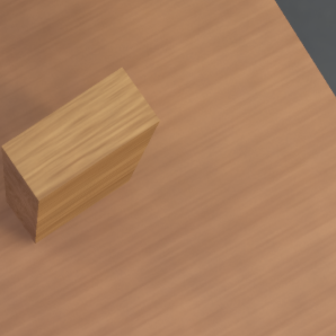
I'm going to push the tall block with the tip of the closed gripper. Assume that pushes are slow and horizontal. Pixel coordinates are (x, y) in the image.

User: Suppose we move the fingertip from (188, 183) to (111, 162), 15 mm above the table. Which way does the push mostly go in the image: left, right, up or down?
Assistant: left

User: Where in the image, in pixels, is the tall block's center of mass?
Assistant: (73, 165)

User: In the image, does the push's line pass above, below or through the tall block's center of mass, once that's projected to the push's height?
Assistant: Above it

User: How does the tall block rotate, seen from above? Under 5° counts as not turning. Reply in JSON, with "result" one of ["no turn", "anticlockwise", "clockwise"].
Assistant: {"result": "anticlockwise"}
